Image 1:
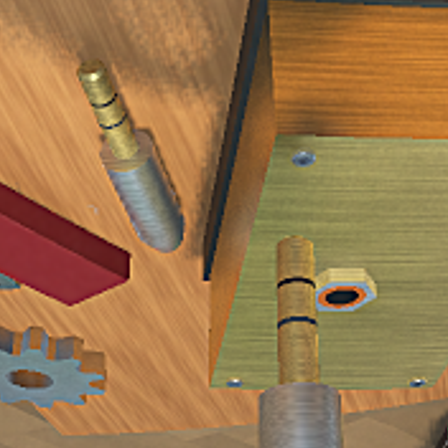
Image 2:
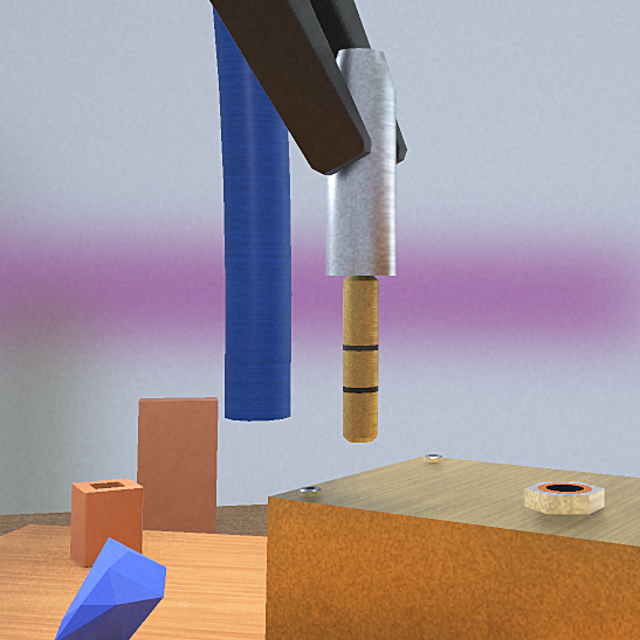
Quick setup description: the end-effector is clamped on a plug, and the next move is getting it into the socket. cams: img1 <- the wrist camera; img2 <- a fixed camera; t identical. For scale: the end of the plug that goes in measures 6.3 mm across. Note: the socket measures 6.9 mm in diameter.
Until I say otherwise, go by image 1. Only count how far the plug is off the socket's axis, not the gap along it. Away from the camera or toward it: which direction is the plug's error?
Toward the camera.
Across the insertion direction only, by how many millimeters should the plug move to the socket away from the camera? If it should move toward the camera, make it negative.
+36 mm
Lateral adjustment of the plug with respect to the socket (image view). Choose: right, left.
Right
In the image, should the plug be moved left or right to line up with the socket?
Right
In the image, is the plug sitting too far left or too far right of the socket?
Left
